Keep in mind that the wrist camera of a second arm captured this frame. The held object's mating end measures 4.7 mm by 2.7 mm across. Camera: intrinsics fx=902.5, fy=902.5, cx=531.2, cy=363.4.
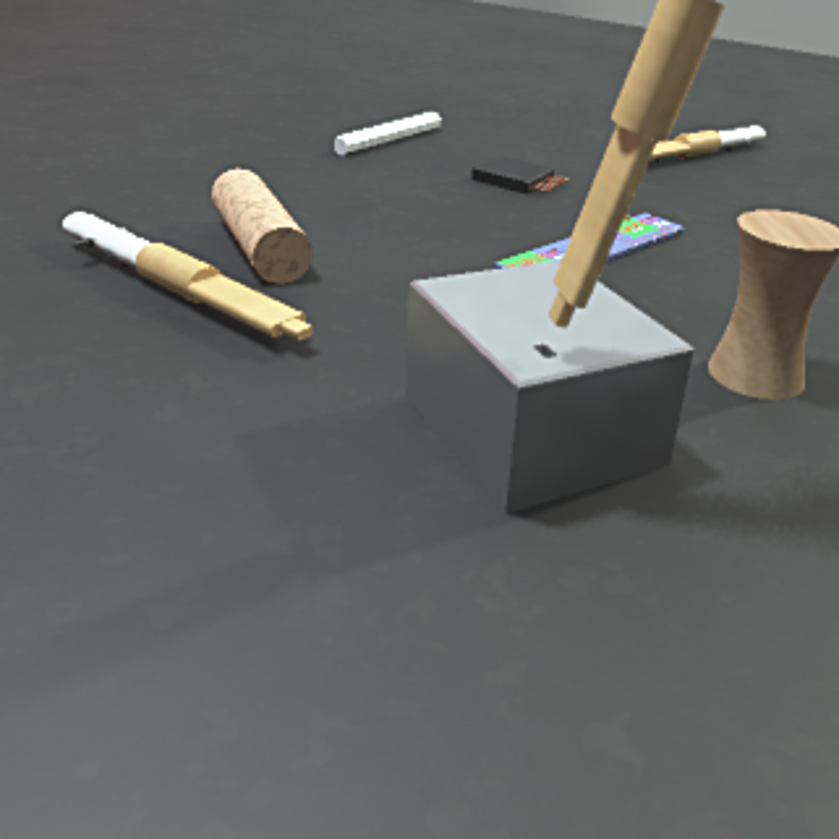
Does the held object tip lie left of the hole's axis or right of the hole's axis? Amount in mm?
1.6 mm right
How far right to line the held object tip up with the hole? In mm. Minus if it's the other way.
-1.6
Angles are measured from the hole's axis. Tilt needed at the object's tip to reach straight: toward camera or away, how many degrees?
Away, 4°
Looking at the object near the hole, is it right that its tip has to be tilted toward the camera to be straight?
No
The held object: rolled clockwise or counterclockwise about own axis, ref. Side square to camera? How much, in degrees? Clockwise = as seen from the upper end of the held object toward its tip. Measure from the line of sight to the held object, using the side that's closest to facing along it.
Can't tell exactly from this view: somewhere between 23° counterclockwise and 69° counterclockwise. A closer look or another angle would help.
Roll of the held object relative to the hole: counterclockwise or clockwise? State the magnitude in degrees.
Unclear from this view: probably between 26° clockwise and 19° counterclockwise. I'd look again from closer, or from another side.
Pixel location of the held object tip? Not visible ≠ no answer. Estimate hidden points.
(557, 321)
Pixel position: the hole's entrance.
(545, 350)
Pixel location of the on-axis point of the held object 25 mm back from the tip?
(613, 189)
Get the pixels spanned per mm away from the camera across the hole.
2.6
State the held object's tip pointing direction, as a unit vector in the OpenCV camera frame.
[-0.35, 0.84, 0.41]
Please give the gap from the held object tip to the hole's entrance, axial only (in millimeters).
6.8
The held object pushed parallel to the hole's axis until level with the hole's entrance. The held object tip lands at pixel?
(553, 355)
